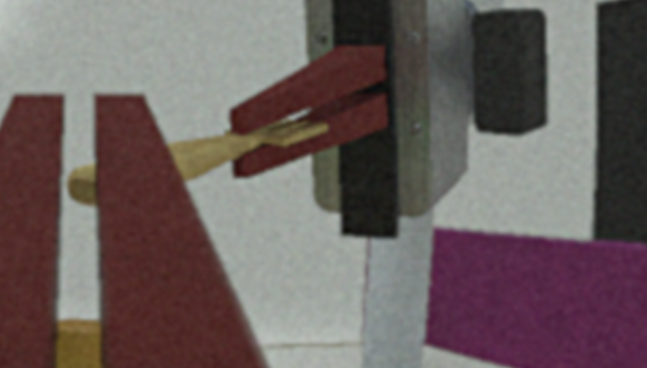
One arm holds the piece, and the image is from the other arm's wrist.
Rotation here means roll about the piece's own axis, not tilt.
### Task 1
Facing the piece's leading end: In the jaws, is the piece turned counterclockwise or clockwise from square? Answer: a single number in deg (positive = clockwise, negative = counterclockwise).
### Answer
7
